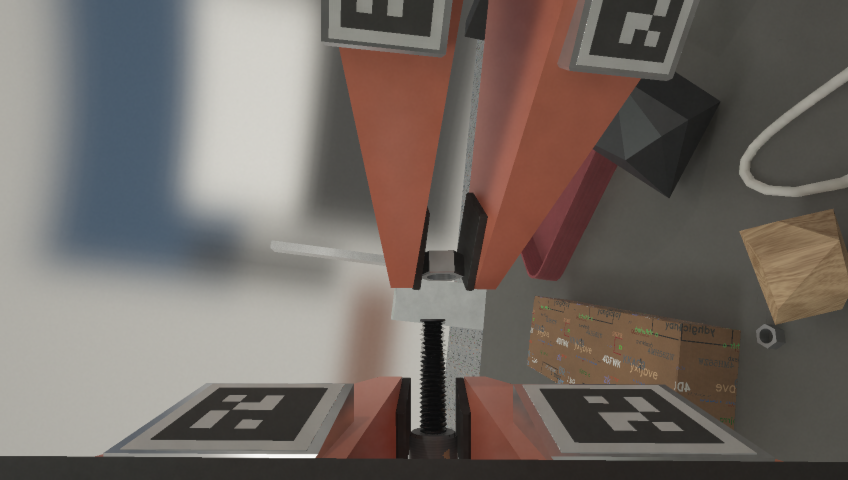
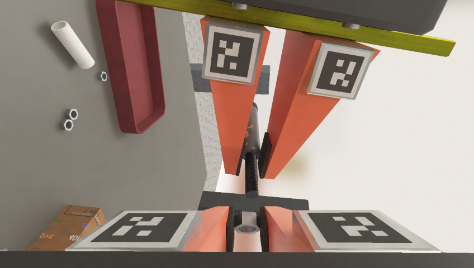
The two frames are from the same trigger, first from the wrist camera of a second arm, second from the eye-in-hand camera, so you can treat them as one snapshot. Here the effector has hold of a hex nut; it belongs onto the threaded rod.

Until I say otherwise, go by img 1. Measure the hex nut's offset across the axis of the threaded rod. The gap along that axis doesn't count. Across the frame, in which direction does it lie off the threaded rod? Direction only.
right
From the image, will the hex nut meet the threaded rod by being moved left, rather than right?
Yes
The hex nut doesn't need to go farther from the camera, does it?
No, it doesn't.
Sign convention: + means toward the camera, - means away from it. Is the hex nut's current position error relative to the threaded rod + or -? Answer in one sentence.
The error is -.
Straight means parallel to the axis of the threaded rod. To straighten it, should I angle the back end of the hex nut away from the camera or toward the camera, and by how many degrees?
Toward the camera, 6 degrees
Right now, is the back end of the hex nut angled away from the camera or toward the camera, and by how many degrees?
Away from the camera, 6 degrees
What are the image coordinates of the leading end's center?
[441, 277]
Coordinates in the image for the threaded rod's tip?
[432, 319]
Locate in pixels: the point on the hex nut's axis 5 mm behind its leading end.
[440, 256]
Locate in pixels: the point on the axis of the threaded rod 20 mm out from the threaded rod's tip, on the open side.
[432, 232]
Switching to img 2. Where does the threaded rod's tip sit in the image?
[251, 194]
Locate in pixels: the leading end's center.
[246, 216]
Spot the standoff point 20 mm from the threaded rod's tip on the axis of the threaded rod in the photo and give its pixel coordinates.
[253, 240]
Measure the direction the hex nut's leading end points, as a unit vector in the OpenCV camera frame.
[0.02, -0.73, 0.69]
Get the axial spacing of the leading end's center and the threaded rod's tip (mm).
9.6 mm
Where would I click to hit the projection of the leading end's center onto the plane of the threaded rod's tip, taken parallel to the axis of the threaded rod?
[246, 196]
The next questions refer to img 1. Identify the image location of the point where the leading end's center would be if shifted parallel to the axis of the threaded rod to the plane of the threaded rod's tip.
[441, 319]
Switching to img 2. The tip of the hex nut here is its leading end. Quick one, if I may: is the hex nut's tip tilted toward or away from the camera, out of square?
Toward
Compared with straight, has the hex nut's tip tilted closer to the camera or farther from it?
Closer to the camera.
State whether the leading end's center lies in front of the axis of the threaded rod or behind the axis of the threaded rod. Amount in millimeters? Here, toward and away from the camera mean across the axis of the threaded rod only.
Behind, 1.0 mm
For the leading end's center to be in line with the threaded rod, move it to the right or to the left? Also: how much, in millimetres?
Right, 2.3 mm
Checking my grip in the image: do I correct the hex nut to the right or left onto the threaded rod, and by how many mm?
Right, 2.3 mm
